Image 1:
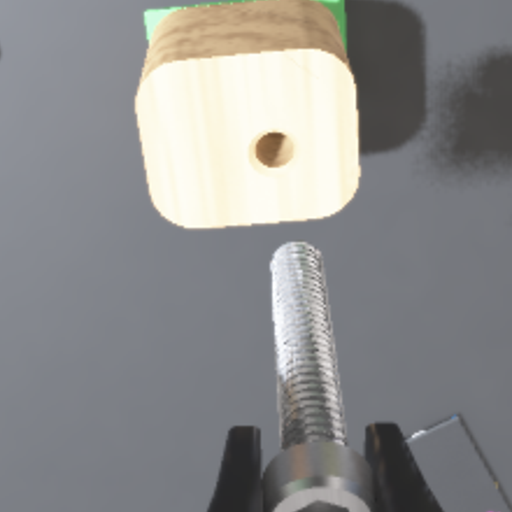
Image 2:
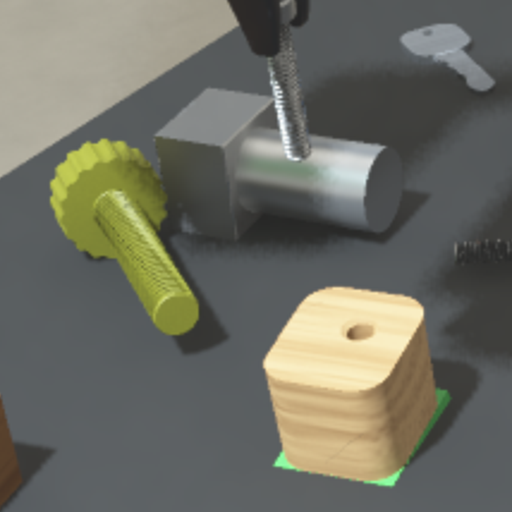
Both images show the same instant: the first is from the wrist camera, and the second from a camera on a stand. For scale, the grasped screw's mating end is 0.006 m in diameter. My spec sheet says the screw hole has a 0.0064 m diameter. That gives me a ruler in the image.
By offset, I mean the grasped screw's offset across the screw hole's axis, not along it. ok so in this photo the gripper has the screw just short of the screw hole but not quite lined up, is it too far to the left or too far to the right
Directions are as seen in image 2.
too far to the left
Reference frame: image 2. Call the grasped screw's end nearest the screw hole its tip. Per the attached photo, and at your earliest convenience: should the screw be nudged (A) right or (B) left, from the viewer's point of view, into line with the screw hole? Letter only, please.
A
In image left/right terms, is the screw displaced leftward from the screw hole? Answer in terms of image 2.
Yes
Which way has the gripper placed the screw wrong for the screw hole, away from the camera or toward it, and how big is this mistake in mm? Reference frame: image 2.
Away from the camera, 5.3 mm.
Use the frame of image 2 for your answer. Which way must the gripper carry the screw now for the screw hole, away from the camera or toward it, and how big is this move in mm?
Toward the camera, 5.3 mm.
